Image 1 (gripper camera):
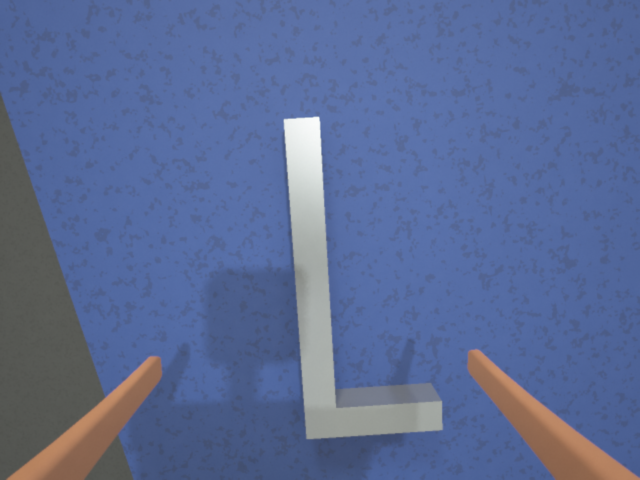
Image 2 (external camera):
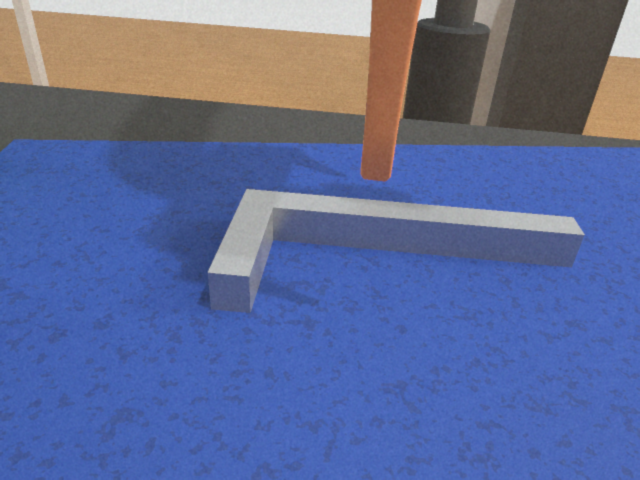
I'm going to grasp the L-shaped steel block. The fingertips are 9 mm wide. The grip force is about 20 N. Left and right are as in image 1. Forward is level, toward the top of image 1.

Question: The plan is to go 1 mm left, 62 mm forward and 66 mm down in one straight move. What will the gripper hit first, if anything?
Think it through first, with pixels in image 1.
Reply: Path of the gripper's tip: (315, 363) to (311, 186)
Height above the table: 58 mm to -8 mm
After 80 mm, a finger hits the table at (423, 193).
Answer: The table
